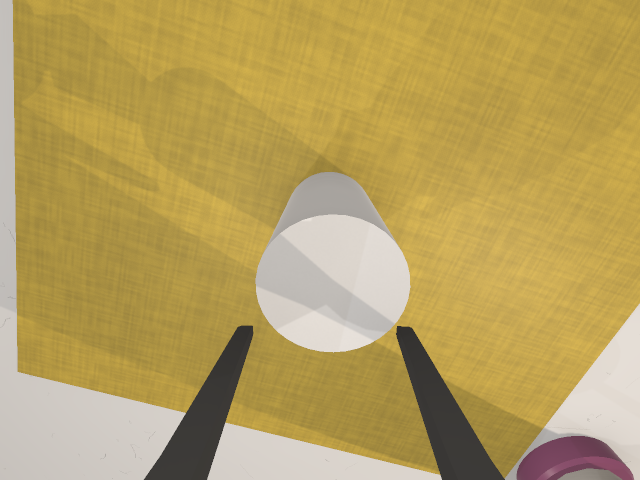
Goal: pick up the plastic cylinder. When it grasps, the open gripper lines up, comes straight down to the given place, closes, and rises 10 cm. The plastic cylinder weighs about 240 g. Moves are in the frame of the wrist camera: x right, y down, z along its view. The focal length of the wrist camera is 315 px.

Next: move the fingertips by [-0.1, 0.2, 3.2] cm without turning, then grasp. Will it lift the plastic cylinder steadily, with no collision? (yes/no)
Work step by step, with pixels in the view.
Open fingertips: [263, 316] and [379, 317]
Their height above the table: 6.3 cm
Way in: clear.
Between the pads: nothing. They close 0.9 cm to the side of it.
Answer: no
